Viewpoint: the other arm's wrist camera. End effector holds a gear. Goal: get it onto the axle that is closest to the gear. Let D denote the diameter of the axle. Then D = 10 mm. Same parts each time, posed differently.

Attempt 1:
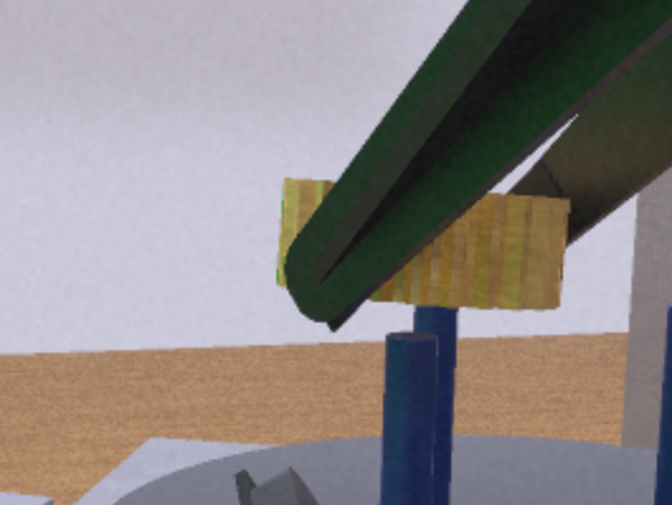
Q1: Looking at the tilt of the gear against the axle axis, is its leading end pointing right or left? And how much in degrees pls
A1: left, 2.5°
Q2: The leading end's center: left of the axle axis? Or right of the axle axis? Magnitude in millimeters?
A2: right, 0.6 mm

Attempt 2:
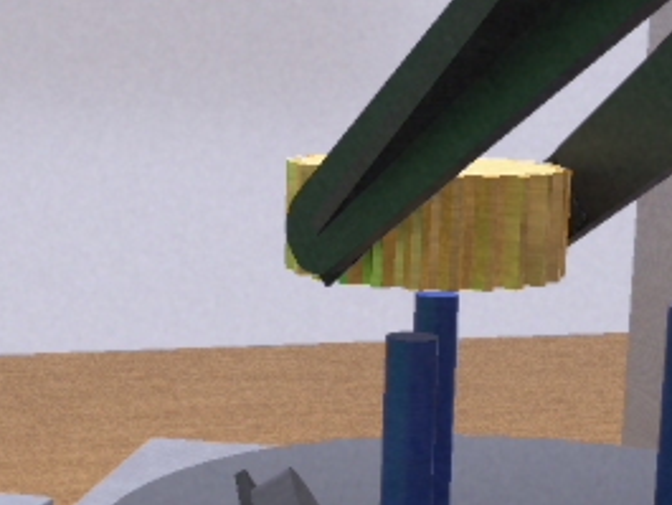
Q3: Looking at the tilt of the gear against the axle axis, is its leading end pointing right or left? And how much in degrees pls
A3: left, 0.3°
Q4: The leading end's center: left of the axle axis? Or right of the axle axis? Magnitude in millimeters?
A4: right, 1.6 mm

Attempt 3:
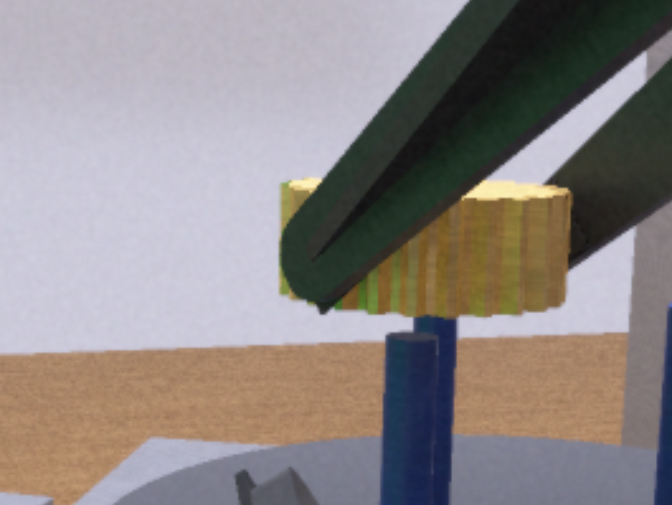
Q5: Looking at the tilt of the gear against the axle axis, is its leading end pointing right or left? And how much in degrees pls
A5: 0.0°
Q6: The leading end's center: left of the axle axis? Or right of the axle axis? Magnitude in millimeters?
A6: right, 1.3 mm
